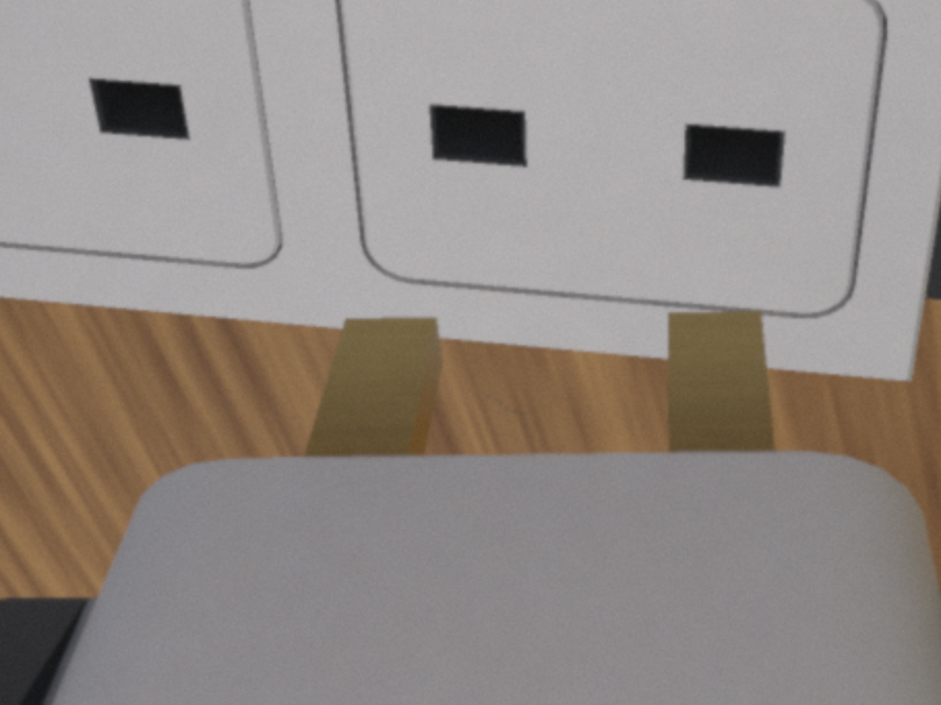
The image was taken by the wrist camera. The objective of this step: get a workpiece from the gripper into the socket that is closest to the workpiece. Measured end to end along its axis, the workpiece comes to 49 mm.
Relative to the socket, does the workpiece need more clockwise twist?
Yes.
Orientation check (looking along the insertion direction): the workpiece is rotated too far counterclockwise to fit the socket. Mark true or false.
True
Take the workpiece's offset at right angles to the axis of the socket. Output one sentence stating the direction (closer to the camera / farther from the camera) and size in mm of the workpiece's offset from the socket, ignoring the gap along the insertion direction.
The workpiece is 3.6 mm closer to the camera.
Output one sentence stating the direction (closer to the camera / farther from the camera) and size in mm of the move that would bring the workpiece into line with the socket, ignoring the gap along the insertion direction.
Move it 3.6 mm farther from the camera.
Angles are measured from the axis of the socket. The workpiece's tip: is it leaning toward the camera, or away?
away
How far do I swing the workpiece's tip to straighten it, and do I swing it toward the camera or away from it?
5.0°, toward the camera
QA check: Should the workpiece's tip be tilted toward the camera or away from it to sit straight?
The tip should be tilted 5.0° toward the camera.
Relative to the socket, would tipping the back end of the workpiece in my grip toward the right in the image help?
No
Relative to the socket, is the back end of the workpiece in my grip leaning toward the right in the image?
Yes
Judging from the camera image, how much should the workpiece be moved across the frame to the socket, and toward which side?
1.1 mm toward the right
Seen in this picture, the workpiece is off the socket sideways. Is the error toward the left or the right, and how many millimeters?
Toward the left, 1.1 mm
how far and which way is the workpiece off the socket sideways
1.1 mm left
